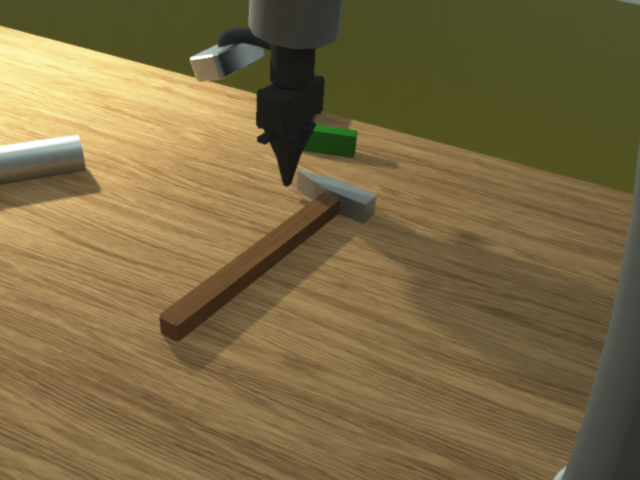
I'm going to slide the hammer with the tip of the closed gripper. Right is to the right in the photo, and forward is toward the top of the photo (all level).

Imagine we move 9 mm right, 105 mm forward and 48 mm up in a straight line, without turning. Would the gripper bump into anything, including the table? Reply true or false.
false
